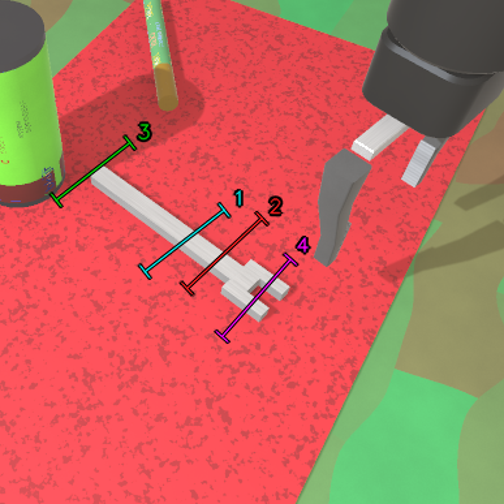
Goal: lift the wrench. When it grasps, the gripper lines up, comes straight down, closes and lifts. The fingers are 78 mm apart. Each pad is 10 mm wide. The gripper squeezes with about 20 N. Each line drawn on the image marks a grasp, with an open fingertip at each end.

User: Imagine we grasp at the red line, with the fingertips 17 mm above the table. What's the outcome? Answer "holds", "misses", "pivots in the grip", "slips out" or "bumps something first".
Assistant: misses
